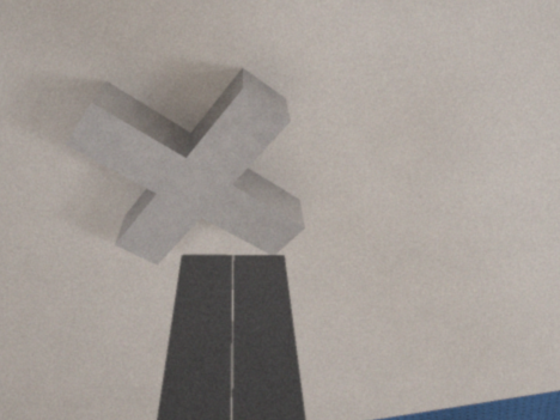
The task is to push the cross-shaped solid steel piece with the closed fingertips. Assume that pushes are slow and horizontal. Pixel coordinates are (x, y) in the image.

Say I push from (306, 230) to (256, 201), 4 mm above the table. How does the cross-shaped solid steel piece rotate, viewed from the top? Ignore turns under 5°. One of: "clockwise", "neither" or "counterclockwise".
neither
